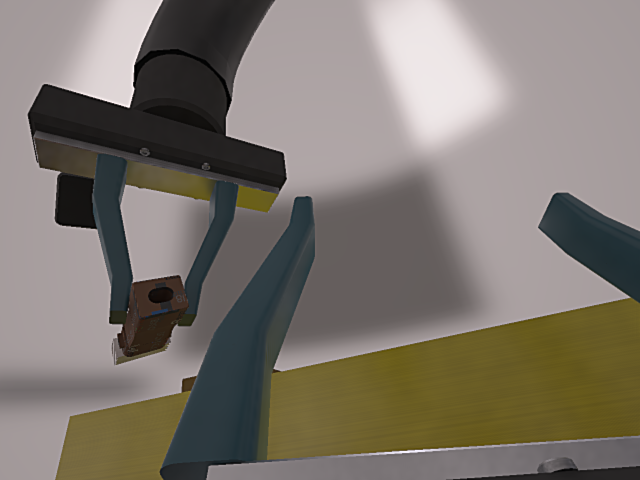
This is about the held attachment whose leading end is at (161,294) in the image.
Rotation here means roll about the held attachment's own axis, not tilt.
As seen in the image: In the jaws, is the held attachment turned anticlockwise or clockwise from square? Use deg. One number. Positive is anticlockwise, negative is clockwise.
+19
